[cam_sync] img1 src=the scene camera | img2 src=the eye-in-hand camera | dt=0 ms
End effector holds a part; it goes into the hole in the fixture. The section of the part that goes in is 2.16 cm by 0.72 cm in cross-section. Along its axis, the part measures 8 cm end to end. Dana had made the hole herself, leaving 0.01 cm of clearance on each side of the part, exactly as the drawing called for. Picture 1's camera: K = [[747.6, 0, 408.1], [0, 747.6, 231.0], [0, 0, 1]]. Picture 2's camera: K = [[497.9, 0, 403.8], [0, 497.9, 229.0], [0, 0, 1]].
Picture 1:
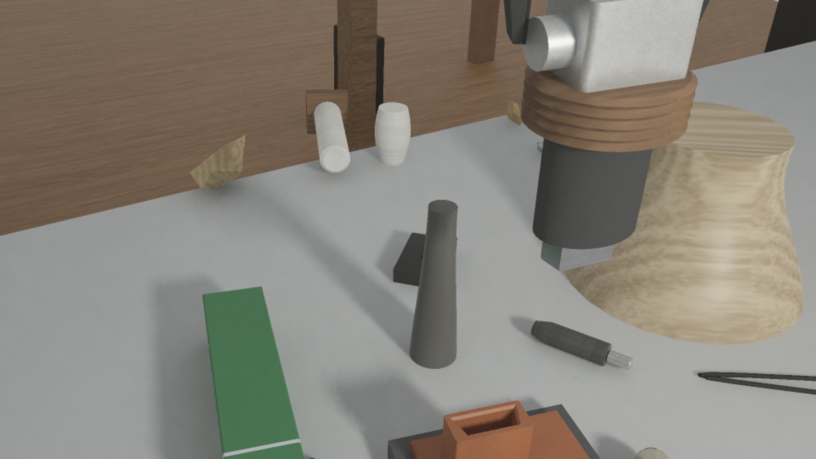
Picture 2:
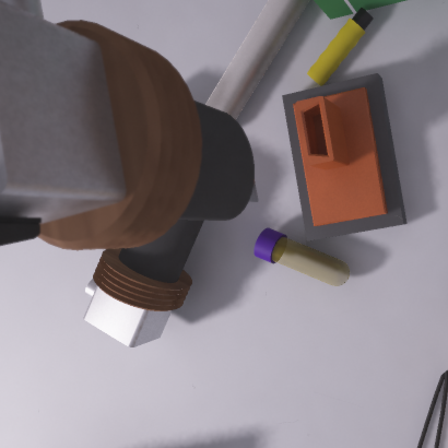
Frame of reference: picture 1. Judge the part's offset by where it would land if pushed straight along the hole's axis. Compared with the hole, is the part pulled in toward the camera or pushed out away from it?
Pushed out

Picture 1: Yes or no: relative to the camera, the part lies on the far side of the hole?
Yes

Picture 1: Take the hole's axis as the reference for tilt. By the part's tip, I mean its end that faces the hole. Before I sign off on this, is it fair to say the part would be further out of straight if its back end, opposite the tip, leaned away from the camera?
No
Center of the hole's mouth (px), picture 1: (488, 420)
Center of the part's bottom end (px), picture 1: (578, 259)
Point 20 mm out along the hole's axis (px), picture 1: (494, 373)
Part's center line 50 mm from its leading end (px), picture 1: (605, 101)
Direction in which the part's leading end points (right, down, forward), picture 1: [-0.01, 0.83, 0.55]
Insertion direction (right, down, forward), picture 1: [-0.04, 0.87, 0.50]
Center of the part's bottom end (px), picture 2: (242, 169)
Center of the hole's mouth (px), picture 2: (314, 130)
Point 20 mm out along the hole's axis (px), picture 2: (295, 122)
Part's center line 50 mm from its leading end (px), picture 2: (103, 141)
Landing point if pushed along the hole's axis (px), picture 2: (315, 182)
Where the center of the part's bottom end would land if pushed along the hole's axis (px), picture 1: (550, 414)

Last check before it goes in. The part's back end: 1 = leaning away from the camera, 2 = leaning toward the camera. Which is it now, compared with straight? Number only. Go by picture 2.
1
